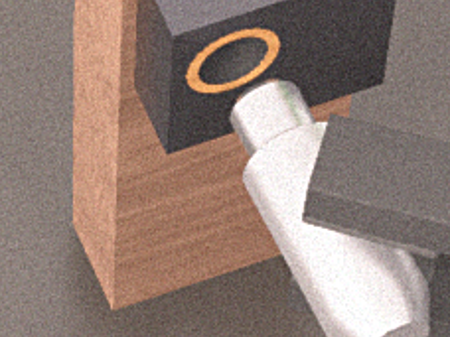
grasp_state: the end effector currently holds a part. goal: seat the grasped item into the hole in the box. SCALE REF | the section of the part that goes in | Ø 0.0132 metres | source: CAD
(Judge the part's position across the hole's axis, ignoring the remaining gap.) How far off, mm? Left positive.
-1 mm
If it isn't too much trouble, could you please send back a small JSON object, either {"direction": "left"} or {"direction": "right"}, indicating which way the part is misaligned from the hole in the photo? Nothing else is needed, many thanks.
{"direction": "right"}
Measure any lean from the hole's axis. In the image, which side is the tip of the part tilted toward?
Left
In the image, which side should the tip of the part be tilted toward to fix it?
Right
